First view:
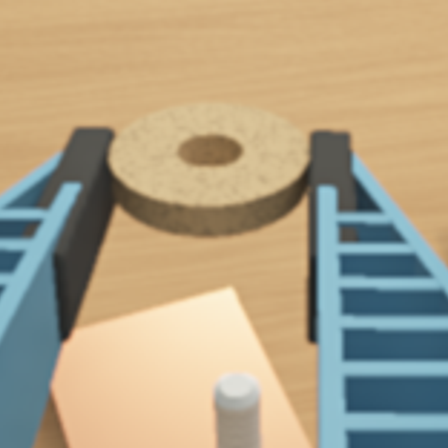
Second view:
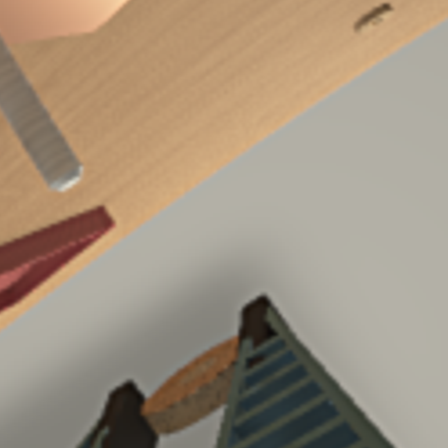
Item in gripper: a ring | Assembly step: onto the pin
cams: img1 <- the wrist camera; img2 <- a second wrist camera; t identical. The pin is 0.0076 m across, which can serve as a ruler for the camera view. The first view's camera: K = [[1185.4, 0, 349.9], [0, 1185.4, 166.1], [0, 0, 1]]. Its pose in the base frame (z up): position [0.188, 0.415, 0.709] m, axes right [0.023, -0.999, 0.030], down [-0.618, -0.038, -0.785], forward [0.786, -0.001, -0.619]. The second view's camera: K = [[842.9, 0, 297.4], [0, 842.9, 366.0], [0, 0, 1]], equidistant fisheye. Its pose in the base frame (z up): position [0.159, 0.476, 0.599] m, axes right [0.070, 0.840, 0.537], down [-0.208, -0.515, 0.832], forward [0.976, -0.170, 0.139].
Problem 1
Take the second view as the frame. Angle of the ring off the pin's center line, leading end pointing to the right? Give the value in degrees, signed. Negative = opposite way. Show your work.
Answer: Leading end at (196,371)
10 mm back along its center line: (227,414)
If it were straight, that would be at (226,416)
The difference has a component of 1.5 px to the right
At about 5.37 px/mm, that's 1.5 / 5.37 = 0.3 mm
Its rear end leans asin(0.3 / 10) = 2° that way, so its leading end points to the left
=> -2
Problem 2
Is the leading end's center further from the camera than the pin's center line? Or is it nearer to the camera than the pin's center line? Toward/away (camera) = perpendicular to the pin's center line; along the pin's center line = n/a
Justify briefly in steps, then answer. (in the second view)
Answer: The second view: leading end at (196,371), pin at (70,183)
The first view: leading end at (211,183), pin at (236,385)
Let g be the gap along the axis, d the offset away from the second view's camera, and s the offset to the right in the second view
s ≈ 0.8 mm
In the second view it looks 41.1 mm out along the axis: 0.98 g + 0.19 d = 41.1
In the first view it looks 26.0 mm out along the axis: 0.66 g + 0.69 d + 0.3 s = 26.0
Solving: g = 42.6 mm, d = -3.4 mm
=> nearer
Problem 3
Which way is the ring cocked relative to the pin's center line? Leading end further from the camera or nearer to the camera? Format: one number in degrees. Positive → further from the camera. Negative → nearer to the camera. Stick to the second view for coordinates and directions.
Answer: -7
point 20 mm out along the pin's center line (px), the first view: (232,292)
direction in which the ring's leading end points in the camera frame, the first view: [-0.04, 0.85, 0.52]
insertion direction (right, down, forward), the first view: [-0.03, 0.79, 0.62]
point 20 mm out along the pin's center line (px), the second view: (126,272)
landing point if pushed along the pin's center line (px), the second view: (72,178)
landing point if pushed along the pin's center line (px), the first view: (223,399)
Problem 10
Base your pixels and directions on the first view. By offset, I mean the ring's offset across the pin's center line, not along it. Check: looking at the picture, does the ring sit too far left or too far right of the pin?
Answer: Too far left
